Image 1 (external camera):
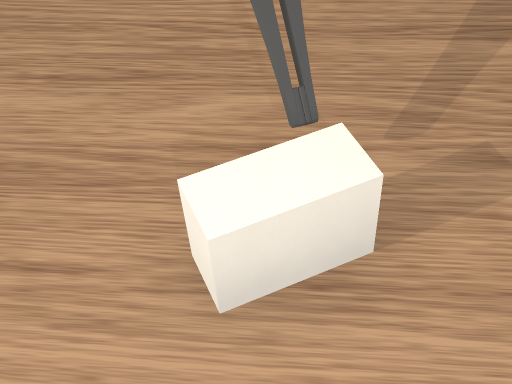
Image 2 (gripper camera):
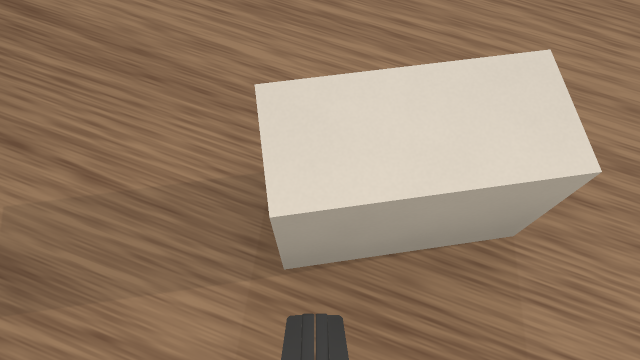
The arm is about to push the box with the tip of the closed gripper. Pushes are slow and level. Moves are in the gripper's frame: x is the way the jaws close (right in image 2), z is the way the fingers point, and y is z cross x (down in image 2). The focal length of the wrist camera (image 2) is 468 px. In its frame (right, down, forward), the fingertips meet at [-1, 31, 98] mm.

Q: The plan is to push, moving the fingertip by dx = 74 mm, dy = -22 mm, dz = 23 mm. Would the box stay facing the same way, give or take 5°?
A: Yes.
